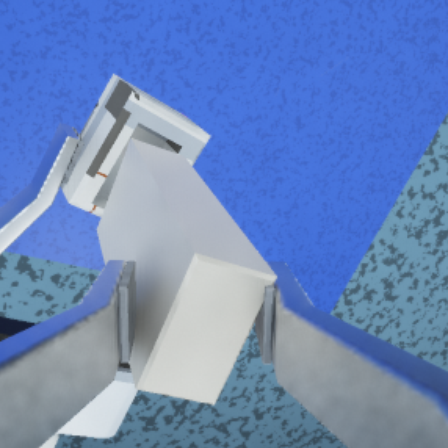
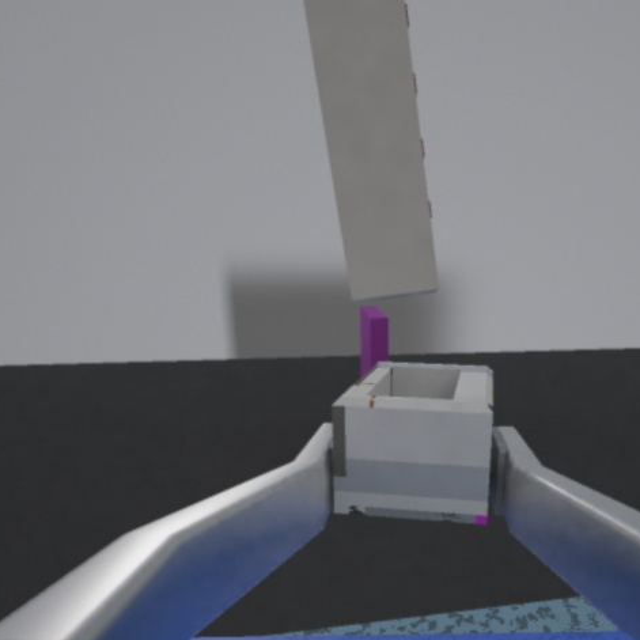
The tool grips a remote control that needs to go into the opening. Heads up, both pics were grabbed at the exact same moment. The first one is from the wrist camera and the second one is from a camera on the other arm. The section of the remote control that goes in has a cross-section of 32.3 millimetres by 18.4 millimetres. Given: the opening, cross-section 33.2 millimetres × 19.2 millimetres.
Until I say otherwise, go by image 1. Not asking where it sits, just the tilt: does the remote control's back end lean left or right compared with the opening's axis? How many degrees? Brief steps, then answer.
Tip at [139, 192]
50 mm back along its center line: [170, 258]
If it were straight, that would be at [195, 266]
The difference has a component of 24.8 px left
At about 3.73 px/mm, that's 24.8 / 3.73 = 6.6 mm
Its back end leans asin(6.6 / 50) = 8° that way, so its tip points right
Final answer: Left, 8°
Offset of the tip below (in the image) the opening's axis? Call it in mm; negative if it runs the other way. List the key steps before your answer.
Tip at [139, 192], opening at [137, 175]
Gap along the axis ≈ 21.0 mm
Pushed straight in, it lands at [122, 169]
Its miss has a component of 7.3 px up in the image
Scale that way ≈ 2.64 px/mm
Offset = 7.3 / 2.64 = 2.8 mm
Final answer: -2.8
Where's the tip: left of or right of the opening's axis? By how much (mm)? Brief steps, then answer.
Tip at [139, 192], opening at [137, 175]
Gap along the axis ≈ 21.0 mm
Pushed straight in, it lands at [122, 169]
Its miss has a component of 14.5 px left
Scale that way ≈ 2.75 px/mm
Offset = 14.5 / 2.75 = 5.3 mm
Final answer: Left, 5.3 mm
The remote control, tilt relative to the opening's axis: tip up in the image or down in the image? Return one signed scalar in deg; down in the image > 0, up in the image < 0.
4
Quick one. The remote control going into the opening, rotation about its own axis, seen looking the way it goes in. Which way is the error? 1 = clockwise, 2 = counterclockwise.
2
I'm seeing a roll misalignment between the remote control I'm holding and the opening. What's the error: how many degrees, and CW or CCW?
10° CCW
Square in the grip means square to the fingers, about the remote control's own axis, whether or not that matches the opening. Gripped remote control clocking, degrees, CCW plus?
-23°
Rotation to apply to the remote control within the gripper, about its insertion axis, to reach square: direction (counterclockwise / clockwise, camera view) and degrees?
counterclockwise, 23°
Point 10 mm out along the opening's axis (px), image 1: [145, 185]
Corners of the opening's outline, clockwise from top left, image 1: [138, 122], [182, 146], [135, 223], [91, 203]
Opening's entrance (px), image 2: [419, 381]
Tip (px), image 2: [395, 294]
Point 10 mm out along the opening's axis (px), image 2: [419, 340]
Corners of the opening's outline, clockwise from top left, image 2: [392, 366], [461, 369], [453, 399], [366, 395]
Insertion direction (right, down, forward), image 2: [-0.02, 0.96, 0.27]
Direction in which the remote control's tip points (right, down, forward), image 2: [0.13, 0.96, 0.26]
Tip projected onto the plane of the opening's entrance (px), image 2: [395, 380]
